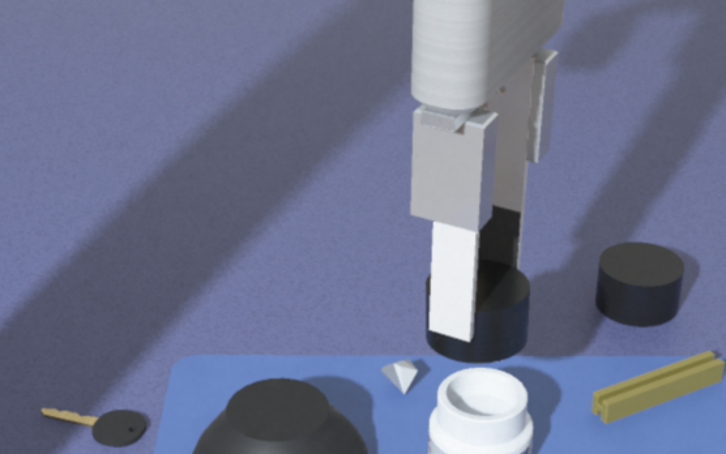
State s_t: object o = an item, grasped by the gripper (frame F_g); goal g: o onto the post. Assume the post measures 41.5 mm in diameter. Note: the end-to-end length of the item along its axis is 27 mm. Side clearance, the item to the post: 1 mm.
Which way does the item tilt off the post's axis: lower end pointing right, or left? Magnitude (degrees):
right, 1°
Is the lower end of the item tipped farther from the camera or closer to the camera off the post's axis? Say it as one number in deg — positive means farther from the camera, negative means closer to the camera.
-2
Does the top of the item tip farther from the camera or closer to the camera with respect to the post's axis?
farther
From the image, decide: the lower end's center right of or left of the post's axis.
left
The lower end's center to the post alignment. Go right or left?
right
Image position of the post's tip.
[482, 393]
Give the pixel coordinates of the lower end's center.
[476, 335]
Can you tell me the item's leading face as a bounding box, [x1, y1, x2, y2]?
[425, 309, 527, 364]
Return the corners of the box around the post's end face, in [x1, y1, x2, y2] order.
[439, 368, 525, 420]
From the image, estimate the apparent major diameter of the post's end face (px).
86 px
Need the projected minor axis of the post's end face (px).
52 px
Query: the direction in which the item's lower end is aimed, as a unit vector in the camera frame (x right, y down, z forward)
[0.02, 0.86, 0.51]
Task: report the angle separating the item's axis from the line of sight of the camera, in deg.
57°
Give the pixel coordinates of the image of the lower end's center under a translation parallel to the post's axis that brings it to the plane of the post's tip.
[473, 393]
